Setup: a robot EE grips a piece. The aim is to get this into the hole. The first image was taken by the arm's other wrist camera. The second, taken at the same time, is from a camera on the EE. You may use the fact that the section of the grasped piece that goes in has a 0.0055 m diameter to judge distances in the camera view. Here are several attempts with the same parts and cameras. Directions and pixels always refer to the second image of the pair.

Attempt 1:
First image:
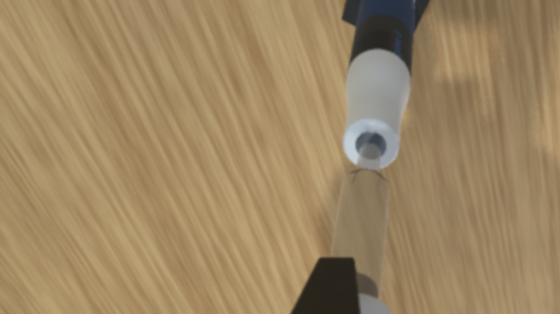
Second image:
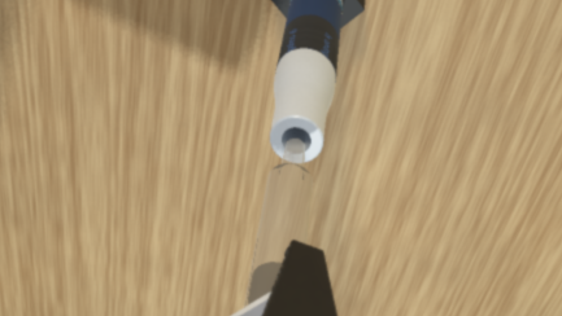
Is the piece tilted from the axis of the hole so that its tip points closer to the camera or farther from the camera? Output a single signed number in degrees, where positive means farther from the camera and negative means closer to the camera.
0.0
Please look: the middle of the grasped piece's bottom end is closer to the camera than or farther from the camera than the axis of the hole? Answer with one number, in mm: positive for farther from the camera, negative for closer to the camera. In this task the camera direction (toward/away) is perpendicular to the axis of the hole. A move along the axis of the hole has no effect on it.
0.0
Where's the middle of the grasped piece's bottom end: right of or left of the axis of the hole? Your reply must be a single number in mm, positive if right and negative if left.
0.0
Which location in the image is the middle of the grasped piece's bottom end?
(295, 146)
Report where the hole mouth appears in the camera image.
(296, 140)
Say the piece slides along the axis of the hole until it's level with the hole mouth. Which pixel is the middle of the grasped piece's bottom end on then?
(296, 140)

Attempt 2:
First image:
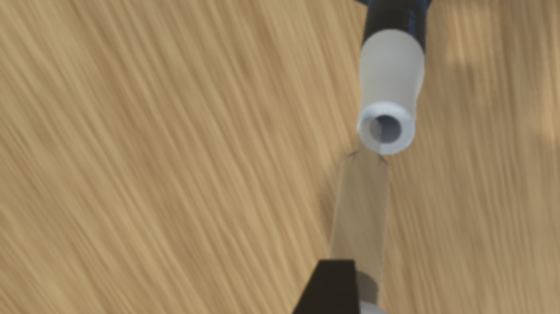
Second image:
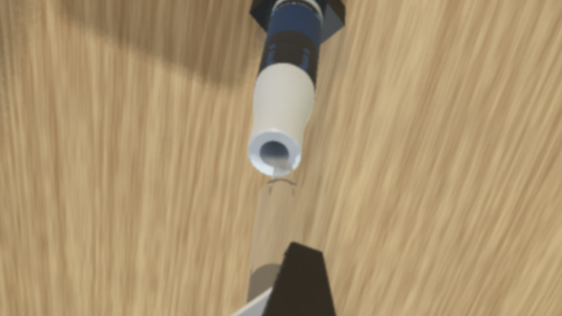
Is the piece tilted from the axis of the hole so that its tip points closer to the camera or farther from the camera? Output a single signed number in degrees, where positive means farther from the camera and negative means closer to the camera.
5.3
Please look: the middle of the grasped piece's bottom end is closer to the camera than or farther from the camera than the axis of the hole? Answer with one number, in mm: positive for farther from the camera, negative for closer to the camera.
2.2
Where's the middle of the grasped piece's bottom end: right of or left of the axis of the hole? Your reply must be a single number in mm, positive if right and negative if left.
2.6
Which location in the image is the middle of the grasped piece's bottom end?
(283, 168)
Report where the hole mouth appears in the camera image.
(274, 154)
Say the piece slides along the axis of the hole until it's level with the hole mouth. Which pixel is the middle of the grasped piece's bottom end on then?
(284, 164)

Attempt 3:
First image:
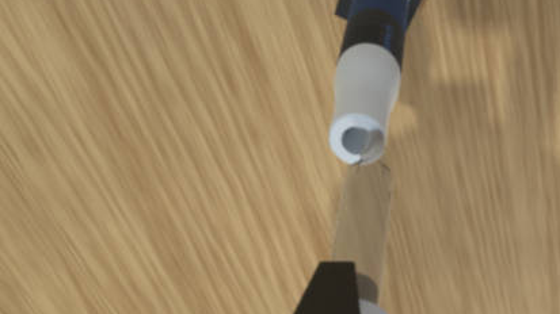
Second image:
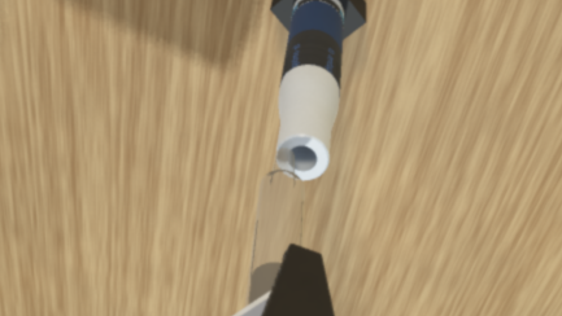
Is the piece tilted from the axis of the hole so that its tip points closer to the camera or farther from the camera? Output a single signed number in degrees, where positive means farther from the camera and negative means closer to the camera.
3.4
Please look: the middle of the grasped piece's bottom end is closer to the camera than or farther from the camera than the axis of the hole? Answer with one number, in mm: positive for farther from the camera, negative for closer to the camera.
-0.3
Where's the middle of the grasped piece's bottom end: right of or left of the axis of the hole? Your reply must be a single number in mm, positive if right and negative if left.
-4.0
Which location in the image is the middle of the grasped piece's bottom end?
(284, 156)
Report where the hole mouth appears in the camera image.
(302, 158)
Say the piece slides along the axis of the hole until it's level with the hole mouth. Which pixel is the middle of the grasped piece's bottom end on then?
(285, 154)

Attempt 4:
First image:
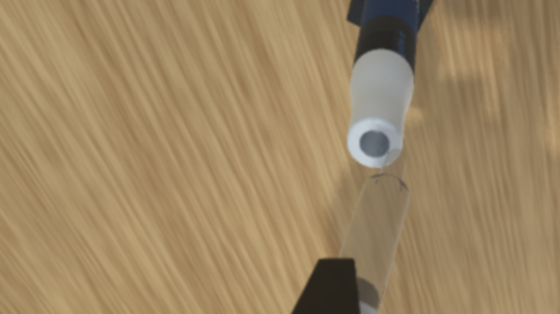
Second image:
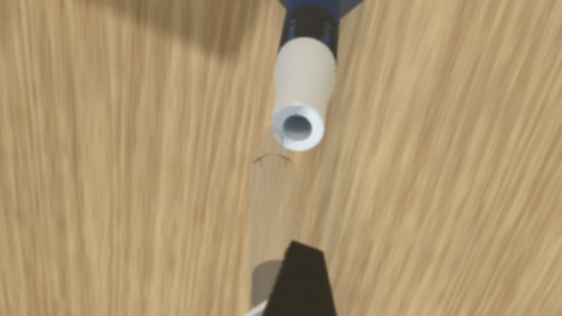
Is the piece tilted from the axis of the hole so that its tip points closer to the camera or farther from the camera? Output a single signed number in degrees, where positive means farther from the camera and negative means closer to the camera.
-1.7
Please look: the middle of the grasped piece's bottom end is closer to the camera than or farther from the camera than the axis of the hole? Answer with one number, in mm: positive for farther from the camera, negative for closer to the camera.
-0.8
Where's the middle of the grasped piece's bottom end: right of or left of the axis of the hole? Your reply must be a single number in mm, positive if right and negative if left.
-5.3
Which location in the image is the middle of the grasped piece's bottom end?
(272, 134)
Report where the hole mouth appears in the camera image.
(297, 128)
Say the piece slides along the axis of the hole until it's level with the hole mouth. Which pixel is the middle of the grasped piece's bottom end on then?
(275, 120)

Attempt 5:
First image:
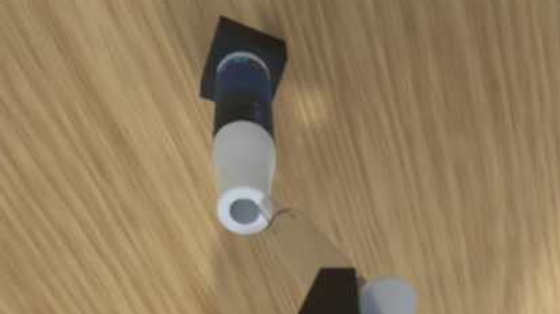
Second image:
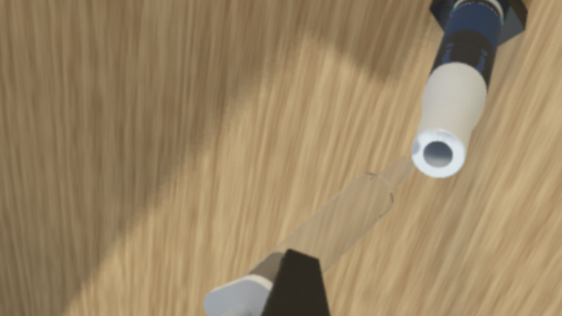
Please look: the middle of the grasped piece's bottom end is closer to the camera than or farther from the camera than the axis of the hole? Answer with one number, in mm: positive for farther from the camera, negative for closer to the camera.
2.1
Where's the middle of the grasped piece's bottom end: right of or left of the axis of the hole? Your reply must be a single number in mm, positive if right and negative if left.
-6.3
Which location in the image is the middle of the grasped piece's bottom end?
(405, 164)
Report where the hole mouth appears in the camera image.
(437, 154)
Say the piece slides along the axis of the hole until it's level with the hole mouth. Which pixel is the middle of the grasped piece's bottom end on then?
(408, 153)

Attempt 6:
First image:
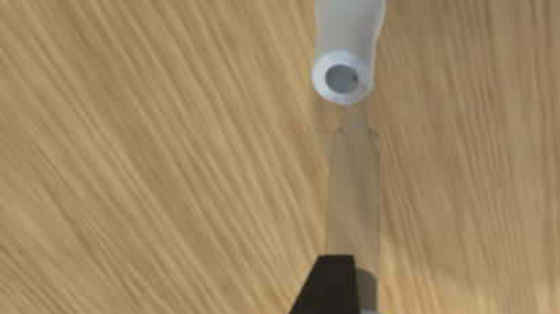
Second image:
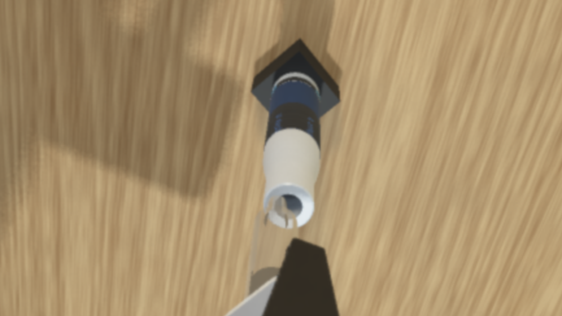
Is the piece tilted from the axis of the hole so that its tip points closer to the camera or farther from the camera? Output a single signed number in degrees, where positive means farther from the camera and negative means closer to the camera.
7.1
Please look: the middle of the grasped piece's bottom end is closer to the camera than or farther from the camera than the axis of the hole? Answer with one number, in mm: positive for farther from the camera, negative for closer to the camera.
-1.6
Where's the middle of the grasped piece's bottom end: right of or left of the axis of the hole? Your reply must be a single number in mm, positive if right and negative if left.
-2.8
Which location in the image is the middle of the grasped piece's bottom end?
(277, 204)
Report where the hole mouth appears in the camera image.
(288, 206)
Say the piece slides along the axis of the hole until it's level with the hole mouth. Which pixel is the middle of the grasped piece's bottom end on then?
(277, 199)
